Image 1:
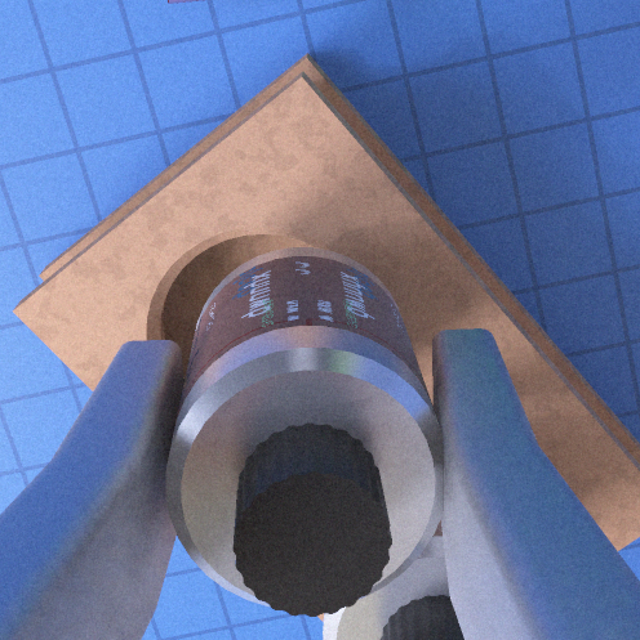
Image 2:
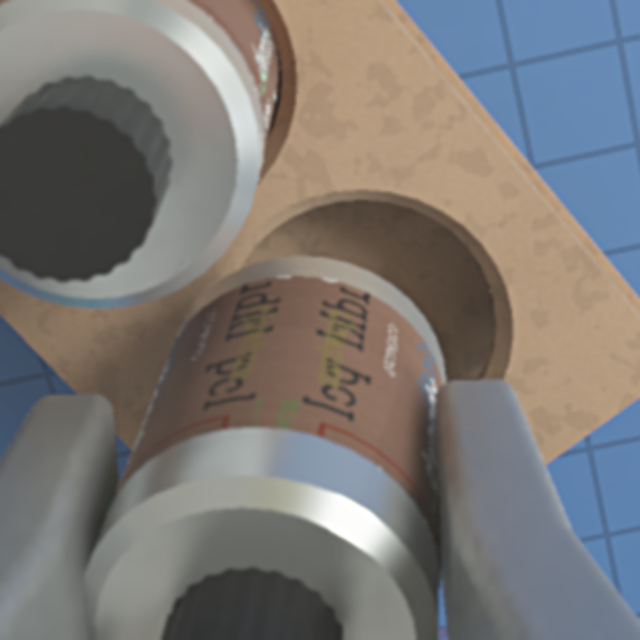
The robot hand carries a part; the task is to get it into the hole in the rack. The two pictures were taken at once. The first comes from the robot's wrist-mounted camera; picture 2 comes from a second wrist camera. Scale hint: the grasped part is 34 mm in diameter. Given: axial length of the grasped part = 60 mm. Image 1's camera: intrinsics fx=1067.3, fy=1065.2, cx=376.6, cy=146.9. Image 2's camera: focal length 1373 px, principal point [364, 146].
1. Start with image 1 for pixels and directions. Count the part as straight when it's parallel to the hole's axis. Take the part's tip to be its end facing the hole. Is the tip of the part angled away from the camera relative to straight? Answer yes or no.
yes

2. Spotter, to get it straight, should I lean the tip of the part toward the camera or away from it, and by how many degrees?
Toward the camera, 7°

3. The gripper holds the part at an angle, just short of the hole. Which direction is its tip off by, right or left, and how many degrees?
Left, 4 degrees

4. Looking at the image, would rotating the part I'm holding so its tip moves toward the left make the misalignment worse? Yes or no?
Yes

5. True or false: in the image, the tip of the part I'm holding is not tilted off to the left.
False

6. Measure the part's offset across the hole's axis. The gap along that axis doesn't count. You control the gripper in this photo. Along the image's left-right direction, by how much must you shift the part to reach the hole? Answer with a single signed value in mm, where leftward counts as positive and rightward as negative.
+6.1 mm

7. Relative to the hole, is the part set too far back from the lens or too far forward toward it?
Too far forward toward the lens, 2.9 mm.
